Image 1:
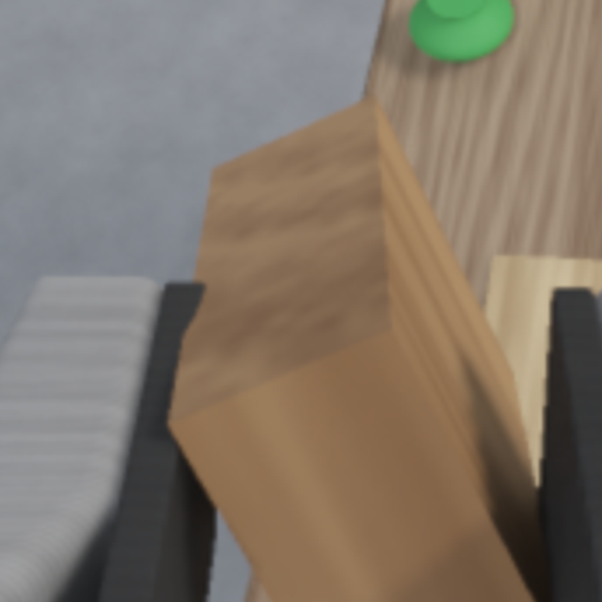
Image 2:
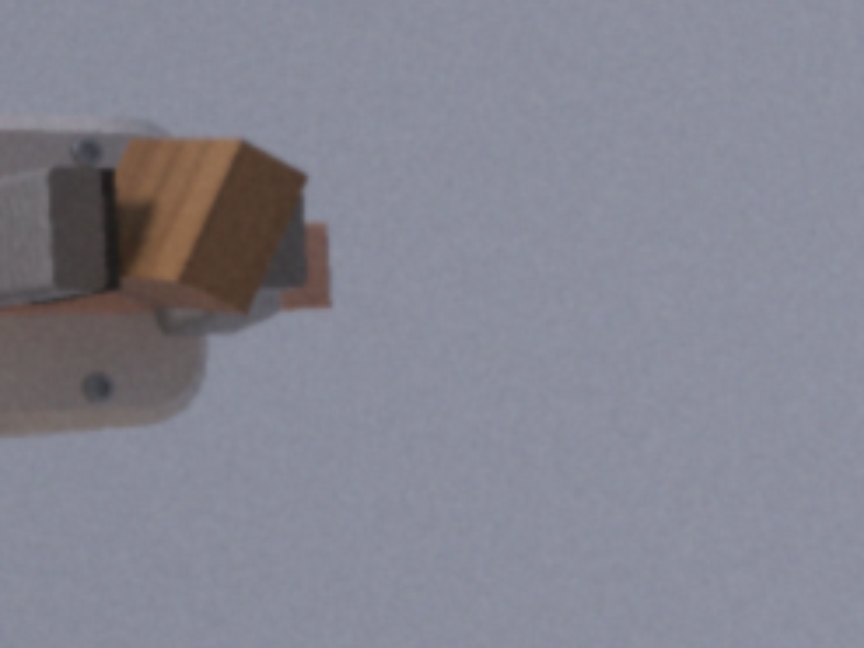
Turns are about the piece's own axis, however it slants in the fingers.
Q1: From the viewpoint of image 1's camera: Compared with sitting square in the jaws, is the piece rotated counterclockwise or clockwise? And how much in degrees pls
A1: 26° counterclockwise

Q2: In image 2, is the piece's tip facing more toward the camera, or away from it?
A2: Toward

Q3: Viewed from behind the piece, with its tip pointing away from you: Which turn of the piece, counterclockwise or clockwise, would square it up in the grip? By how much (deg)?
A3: 26° clockwise

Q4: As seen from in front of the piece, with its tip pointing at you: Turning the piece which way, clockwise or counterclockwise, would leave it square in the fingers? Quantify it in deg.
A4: 26° counterclockwise

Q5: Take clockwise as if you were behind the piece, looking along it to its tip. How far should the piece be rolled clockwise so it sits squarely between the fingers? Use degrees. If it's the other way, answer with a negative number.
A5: 26
